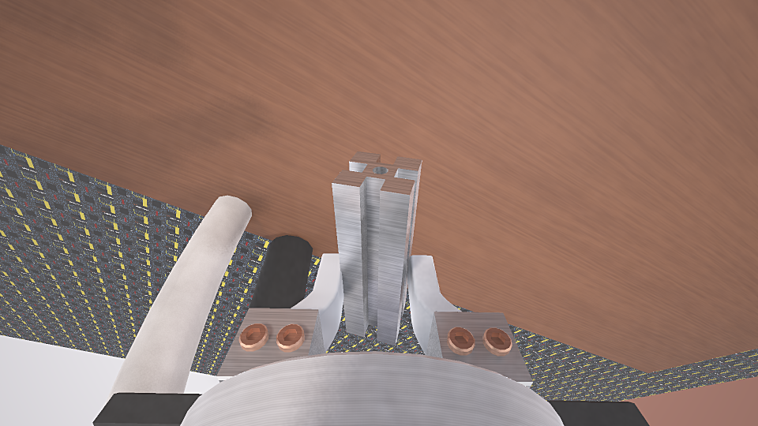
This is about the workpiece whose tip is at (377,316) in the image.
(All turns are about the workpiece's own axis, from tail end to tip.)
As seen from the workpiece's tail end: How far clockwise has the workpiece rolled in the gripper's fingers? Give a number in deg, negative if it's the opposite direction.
+15
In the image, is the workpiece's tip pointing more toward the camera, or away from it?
away
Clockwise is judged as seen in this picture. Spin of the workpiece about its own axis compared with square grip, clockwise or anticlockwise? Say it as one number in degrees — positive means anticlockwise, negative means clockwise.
-15
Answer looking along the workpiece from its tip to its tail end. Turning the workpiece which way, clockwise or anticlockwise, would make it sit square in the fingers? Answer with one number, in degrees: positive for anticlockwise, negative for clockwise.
-15
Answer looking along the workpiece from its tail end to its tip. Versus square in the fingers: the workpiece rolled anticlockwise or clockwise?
clockwise
